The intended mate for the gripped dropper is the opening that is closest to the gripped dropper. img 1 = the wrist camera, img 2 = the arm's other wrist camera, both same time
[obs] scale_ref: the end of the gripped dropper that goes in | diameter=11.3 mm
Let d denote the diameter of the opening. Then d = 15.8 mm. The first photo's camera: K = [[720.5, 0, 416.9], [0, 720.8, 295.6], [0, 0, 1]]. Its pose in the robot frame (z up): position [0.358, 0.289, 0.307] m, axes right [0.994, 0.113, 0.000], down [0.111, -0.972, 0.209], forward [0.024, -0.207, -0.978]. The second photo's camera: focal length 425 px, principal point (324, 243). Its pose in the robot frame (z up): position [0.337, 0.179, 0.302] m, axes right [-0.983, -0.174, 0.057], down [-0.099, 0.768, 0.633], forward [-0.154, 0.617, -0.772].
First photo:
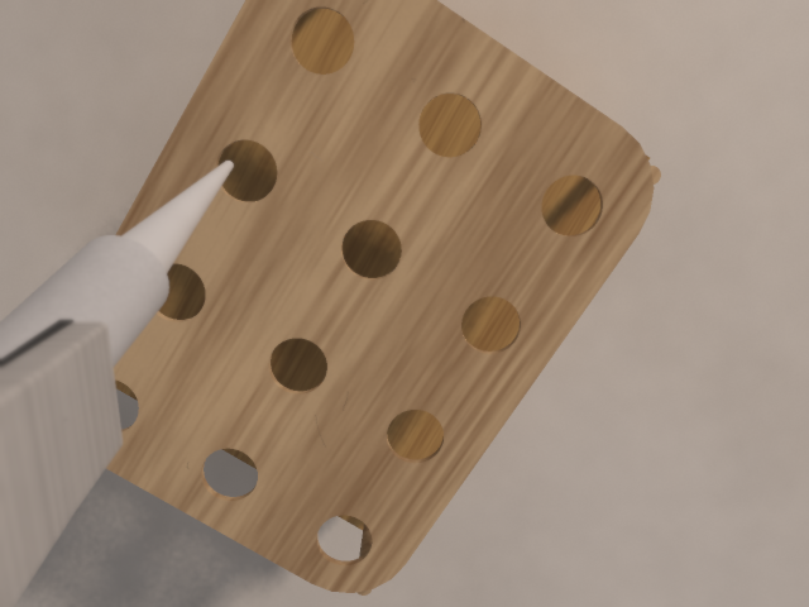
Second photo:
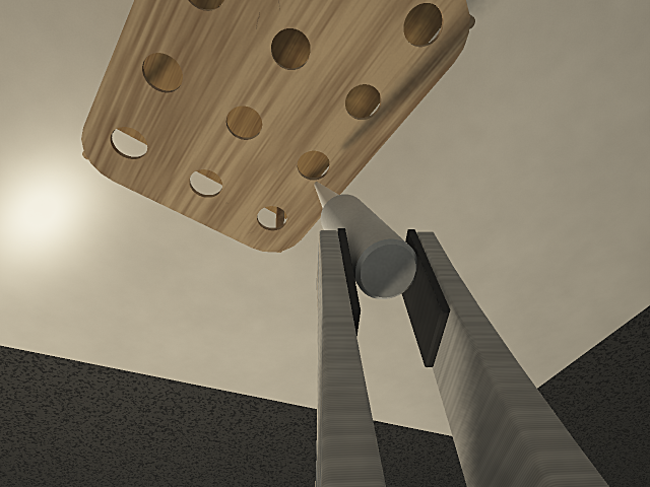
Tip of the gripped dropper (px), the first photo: (228, 164)
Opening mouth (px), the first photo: (246, 171)
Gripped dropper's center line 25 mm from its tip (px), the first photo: (187, 208)
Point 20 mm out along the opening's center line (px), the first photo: (225, 175)
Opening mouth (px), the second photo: (313, 165)
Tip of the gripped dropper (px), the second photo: (316, 184)
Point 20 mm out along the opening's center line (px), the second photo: (315, 188)
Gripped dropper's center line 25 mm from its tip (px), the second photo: (327, 197)
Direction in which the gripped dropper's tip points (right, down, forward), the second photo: [-0.19, -0.34, 0.92]
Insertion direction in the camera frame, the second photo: [-0.06, -0.63, 0.77]
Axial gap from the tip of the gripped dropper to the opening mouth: 13.3 mm
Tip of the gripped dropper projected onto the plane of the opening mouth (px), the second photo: (315, 169)
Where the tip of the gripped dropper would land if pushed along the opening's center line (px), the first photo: (242, 163)

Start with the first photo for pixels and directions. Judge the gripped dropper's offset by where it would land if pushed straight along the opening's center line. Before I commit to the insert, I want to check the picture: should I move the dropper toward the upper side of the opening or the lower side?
Move it toward the lower side in the picture.

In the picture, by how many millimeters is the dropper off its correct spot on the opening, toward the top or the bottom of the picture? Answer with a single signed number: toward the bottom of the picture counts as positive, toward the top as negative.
-2.1 mm

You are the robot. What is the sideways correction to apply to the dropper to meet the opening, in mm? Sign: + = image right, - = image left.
+0.9 mm

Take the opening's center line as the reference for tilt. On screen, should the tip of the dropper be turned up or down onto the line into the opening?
down

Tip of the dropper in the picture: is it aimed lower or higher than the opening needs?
higher

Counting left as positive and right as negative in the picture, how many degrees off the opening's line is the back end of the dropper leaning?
6.8°

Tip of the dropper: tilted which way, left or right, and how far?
6.8° to the right

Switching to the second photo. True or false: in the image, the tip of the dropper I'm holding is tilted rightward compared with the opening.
False
